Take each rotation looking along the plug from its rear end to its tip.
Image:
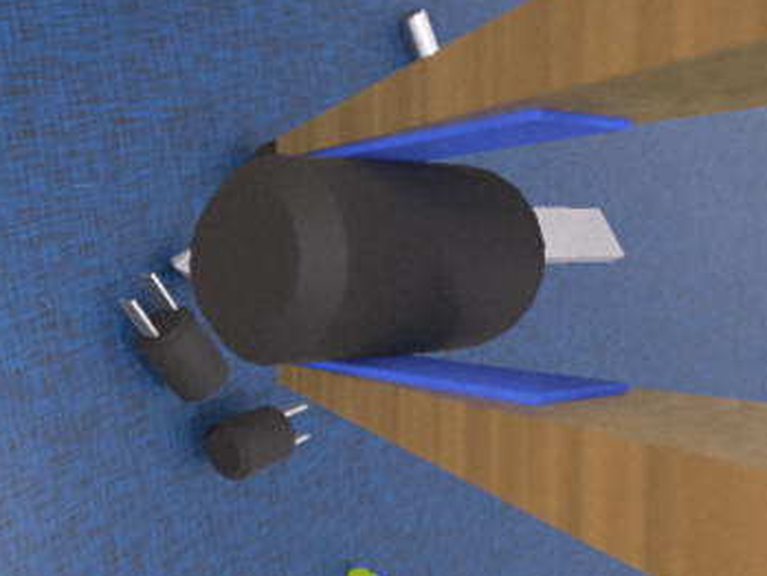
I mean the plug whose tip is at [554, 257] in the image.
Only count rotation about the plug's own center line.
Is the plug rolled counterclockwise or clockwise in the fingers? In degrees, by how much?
24° counterclockwise
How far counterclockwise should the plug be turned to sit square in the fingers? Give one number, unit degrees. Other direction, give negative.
-24
